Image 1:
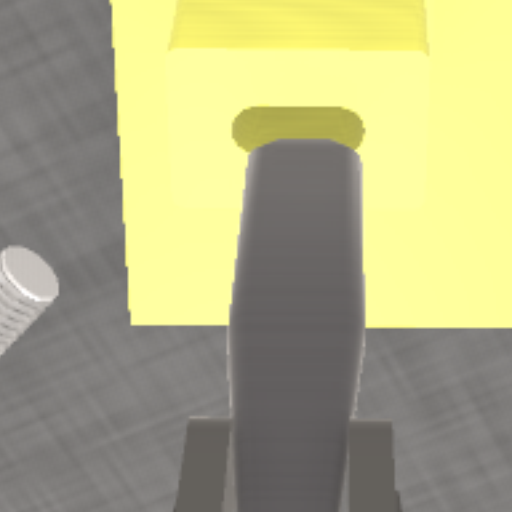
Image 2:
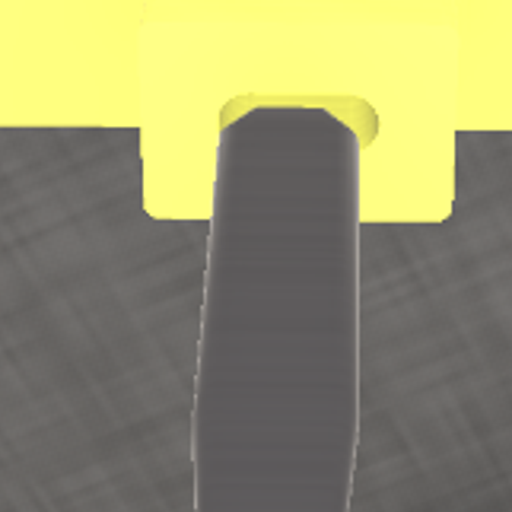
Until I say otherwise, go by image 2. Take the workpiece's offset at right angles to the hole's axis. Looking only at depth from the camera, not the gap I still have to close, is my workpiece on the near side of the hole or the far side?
It's on the near side.
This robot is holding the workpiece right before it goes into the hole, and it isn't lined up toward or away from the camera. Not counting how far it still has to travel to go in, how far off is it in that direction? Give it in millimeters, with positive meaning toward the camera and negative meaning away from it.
+1 mm
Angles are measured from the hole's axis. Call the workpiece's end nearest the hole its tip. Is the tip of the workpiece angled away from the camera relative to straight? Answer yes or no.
no
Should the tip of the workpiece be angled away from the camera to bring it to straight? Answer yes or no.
yes
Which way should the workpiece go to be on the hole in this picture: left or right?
right
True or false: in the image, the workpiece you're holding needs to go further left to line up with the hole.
False
